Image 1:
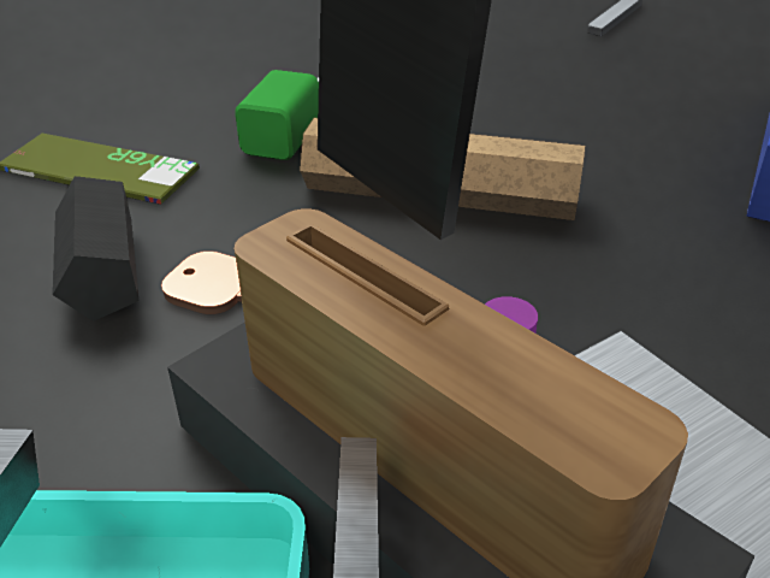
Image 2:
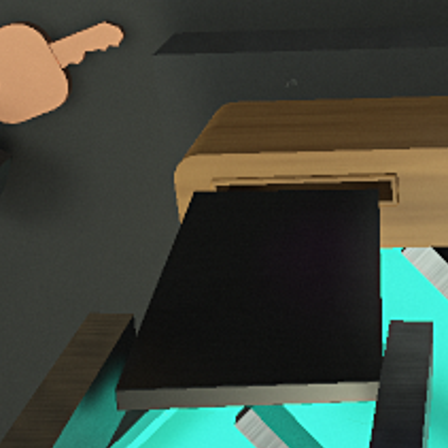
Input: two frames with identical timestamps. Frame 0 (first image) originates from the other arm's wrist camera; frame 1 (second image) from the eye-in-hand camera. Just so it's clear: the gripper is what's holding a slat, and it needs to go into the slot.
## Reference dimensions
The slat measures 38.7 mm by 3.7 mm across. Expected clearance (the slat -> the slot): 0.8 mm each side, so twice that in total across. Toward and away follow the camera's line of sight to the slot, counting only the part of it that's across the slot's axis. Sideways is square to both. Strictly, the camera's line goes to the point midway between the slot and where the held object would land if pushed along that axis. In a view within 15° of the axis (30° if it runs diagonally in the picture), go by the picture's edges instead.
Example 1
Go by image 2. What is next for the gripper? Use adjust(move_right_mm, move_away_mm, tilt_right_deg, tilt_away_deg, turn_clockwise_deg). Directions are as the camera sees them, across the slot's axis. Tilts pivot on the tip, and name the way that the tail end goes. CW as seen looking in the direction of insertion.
adjust(3.1, 5.5, -5, 3, -4)
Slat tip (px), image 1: (381, 190)
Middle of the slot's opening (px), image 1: (363, 267)
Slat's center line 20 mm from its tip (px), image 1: (389, 104)
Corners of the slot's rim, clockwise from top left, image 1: (292, 235), (310, 226), (441, 303), (423, 315)
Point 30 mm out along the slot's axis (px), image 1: (359, 142)
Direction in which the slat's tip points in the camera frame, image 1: [-0.07, 0.74, 0.66]
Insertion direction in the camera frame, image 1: [0.01, 0.79, 0.62]
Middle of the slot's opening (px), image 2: (304, 193)
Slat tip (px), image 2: (287, 197)
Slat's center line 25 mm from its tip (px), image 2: (278, 248)
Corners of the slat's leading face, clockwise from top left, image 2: (194, 191), (379, 188), (379, 204), (195, 207)
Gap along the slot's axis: 16 mm
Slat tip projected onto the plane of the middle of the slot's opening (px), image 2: (300, 168)
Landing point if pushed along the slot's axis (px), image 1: (382, 254)
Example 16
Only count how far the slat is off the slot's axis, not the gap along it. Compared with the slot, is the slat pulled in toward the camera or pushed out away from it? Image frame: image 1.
Pushed out
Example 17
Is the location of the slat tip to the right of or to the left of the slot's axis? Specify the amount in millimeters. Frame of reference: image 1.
4 mm right
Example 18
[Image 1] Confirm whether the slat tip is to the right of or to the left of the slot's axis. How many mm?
4 mm right
